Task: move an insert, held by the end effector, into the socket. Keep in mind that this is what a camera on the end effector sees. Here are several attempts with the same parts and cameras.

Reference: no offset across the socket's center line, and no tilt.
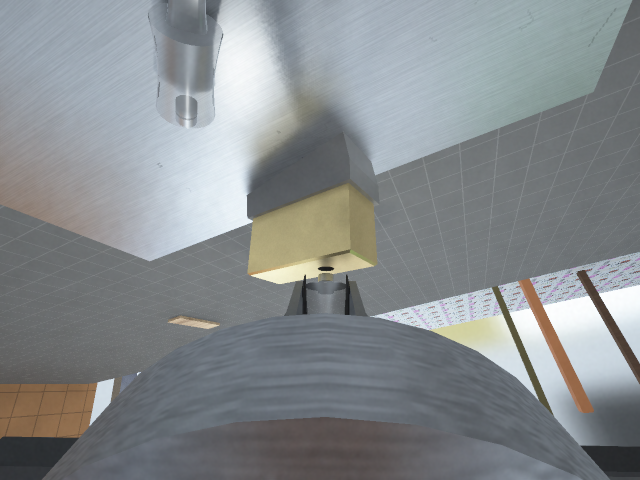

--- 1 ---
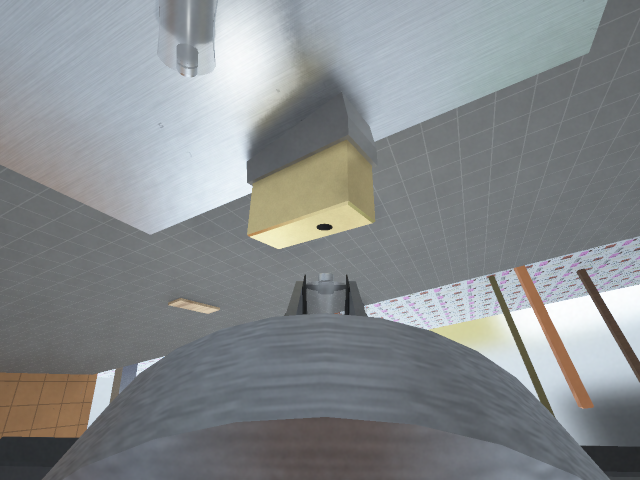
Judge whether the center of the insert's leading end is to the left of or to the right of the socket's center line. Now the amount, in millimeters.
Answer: 0.9 mm right

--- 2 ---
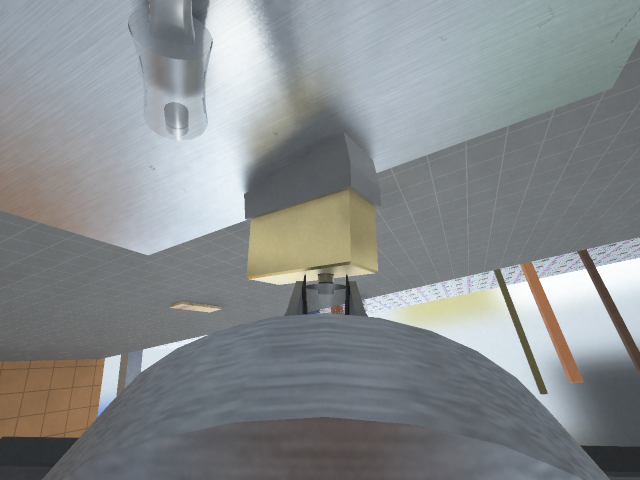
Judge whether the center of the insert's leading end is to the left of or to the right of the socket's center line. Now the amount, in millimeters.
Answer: 0.0 mm

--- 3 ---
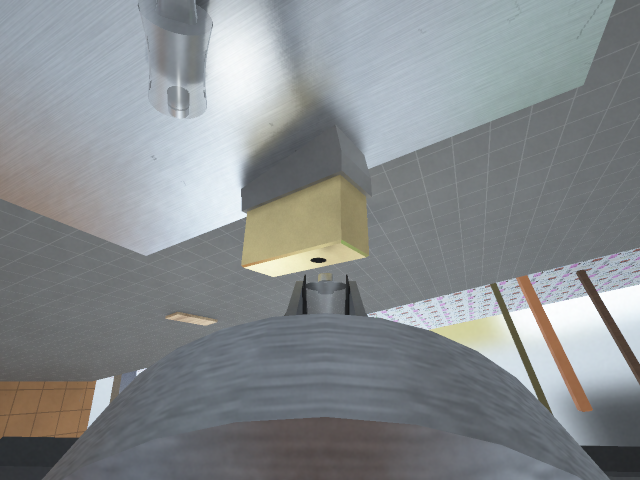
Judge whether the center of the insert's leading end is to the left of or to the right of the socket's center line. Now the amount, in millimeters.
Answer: 3.7 mm right

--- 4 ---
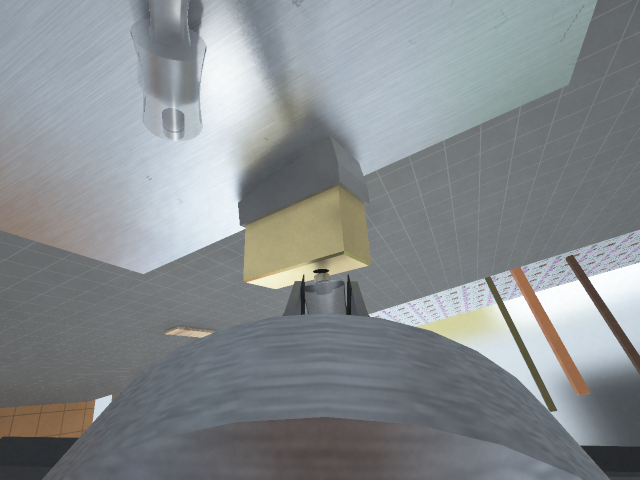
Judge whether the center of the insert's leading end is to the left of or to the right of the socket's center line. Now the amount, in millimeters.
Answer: 0.2 mm right

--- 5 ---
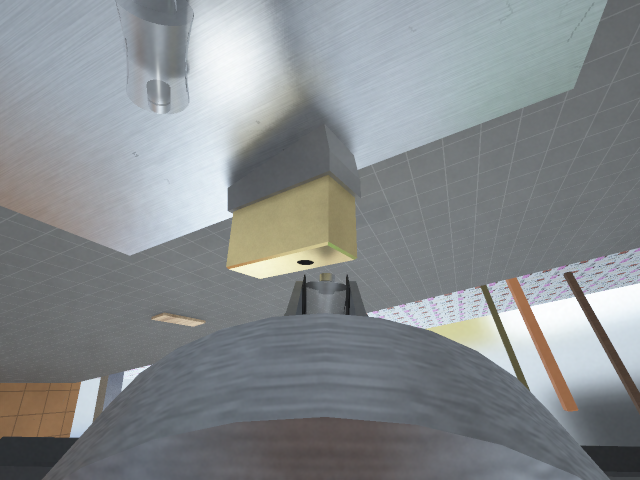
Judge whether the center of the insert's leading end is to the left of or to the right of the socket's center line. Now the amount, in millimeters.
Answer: 10.6 mm right

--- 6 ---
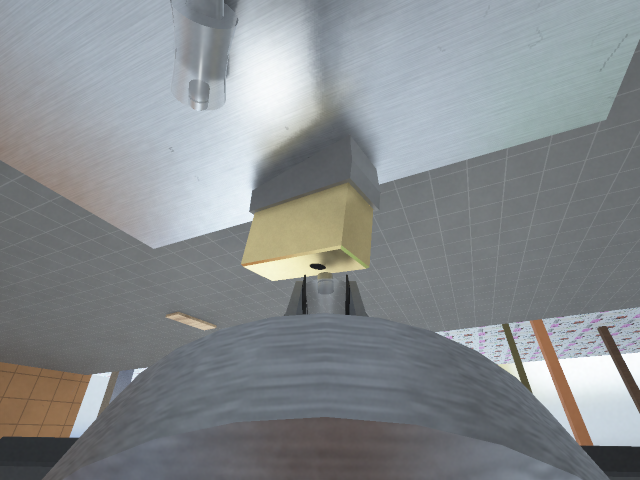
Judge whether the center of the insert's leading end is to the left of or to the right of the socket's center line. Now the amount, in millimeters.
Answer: 4.1 mm right
